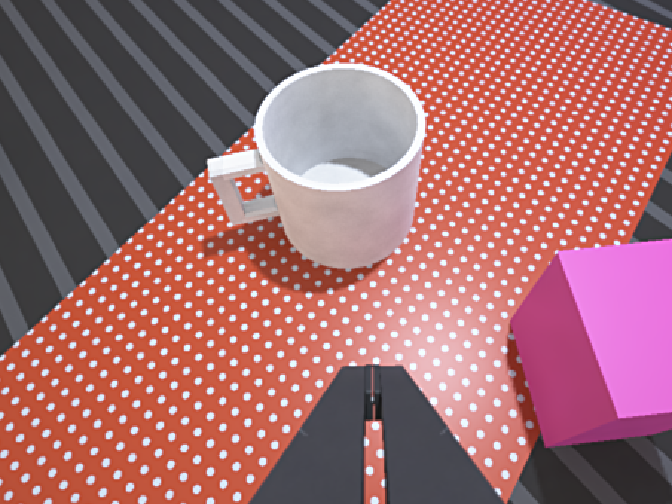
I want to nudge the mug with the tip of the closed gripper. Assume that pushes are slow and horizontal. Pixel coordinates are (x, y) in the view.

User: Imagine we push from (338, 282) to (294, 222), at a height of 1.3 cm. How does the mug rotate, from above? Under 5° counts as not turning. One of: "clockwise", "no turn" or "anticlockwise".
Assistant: clockwise
